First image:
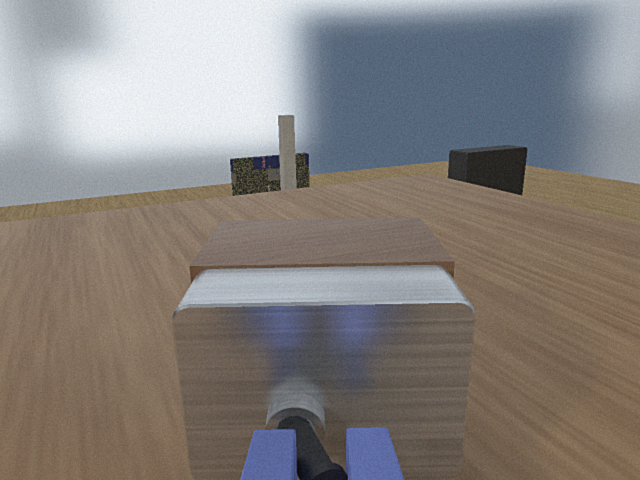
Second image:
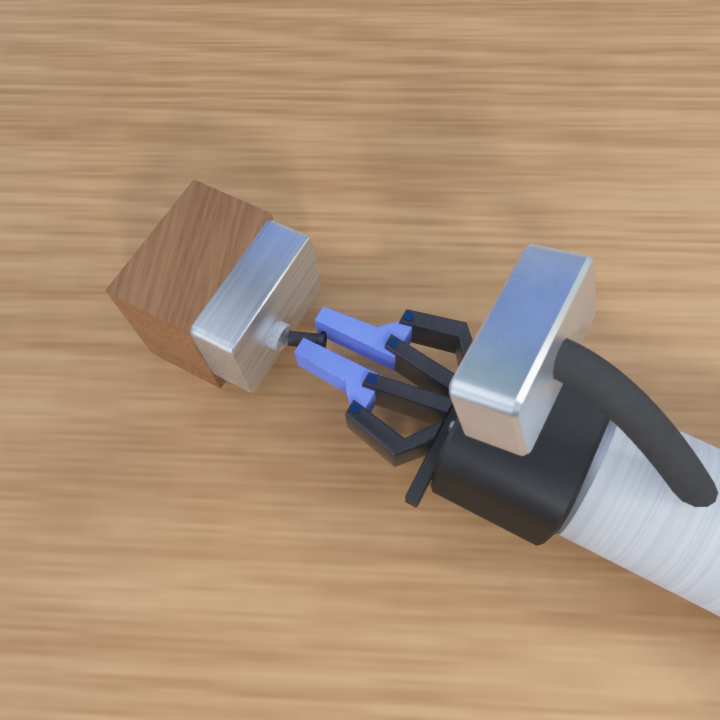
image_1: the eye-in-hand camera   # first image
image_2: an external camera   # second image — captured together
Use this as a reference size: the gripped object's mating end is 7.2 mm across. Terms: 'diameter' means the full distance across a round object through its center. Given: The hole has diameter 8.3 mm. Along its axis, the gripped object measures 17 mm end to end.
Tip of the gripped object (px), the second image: (289, 338)
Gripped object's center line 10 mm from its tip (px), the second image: (310, 340)
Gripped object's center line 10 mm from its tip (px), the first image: (313, 467)
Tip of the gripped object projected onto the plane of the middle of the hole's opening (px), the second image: (285, 336)
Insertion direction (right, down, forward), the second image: [-0.88, -0.42, 0.24]
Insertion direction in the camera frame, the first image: [-0.01, -0.30, 0.95]
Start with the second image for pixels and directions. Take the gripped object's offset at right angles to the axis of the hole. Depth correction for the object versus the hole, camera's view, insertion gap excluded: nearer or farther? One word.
farther
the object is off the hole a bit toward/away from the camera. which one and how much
toward, 1 mm
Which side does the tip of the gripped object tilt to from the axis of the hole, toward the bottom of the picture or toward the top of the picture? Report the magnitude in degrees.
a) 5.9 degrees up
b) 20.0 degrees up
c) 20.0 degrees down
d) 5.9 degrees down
c
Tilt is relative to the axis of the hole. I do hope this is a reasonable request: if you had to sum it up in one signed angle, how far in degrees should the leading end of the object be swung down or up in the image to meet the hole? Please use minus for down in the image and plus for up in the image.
+20.0°
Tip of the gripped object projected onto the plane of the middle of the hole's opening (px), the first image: (298, 429)
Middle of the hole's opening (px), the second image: (284, 338)
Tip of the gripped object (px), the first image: (297, 436)
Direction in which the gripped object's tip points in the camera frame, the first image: [-0.36, -0.25, 0.90]
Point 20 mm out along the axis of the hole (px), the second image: (321, 356)
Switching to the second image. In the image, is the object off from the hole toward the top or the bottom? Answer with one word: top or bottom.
top
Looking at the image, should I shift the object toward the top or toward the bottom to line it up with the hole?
Shift it toward the bottom of the image.
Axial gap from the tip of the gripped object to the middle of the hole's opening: 2 mm
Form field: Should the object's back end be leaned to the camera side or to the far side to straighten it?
The back end should be leaned 5.8° to the camera side.
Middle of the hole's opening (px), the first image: (294, 432)
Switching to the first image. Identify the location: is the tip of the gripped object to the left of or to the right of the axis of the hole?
Right
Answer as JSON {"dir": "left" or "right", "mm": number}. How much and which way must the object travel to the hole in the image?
{"dir": "left", "mm": 1}
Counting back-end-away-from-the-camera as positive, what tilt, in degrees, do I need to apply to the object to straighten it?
3.3 degrees
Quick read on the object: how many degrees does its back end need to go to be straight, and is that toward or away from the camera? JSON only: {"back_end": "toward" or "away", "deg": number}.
{"back_end": "away", "deg": 3.3}
